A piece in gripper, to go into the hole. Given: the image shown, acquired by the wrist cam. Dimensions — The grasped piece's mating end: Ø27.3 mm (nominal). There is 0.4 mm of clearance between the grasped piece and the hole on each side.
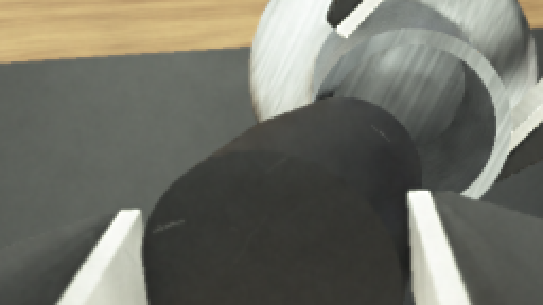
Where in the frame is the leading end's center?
(345,172)
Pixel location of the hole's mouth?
(411,129)
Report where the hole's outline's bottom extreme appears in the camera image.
(411,210)
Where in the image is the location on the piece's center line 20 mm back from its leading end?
(312,219)
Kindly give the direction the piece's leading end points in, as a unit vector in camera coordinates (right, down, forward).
[0.17, -0.30, 0.94]
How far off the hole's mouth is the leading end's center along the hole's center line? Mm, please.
Hard to tell from nearly end-on: probably 18 to 36 mm. A look from the side would settle it.
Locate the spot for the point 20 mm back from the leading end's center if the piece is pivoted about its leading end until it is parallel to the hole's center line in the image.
(348,215)
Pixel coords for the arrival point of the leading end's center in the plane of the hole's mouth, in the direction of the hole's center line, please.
(342,135)
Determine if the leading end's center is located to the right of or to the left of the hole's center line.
left
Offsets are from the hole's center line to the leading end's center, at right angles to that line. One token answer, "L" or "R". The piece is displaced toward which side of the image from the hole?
L
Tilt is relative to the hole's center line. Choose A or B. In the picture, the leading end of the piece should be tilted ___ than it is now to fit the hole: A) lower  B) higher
A
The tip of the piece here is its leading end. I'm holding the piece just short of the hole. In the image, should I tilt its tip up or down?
Down
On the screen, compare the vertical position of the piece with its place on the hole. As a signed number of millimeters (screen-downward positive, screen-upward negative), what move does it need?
-0.8 mm
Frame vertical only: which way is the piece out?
Toward the bottom
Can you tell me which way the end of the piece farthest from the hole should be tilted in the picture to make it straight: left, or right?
Right
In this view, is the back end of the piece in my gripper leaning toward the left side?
Yes
